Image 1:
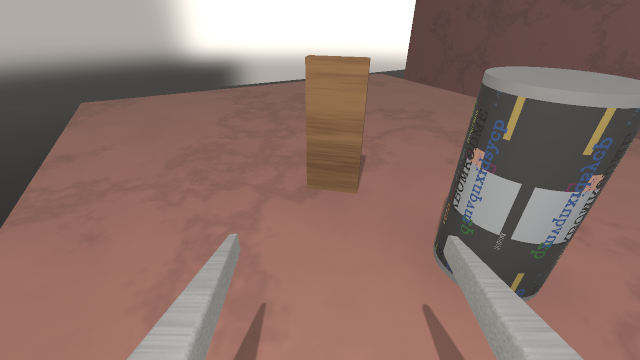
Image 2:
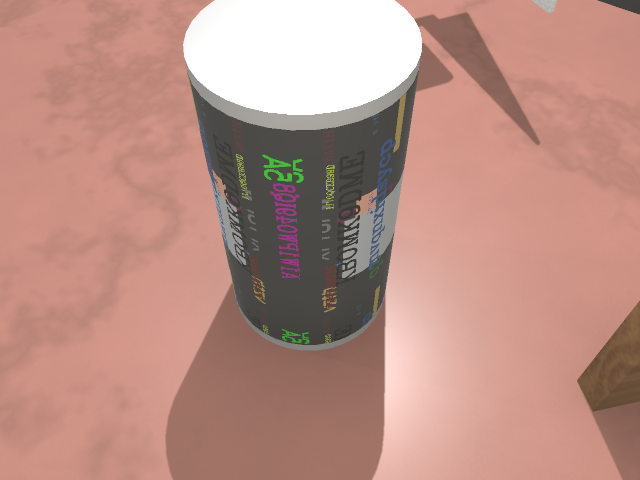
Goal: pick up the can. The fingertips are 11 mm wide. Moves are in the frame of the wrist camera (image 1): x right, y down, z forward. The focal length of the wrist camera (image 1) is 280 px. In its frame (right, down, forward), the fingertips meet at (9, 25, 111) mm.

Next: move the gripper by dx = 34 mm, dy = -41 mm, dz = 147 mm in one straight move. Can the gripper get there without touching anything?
No
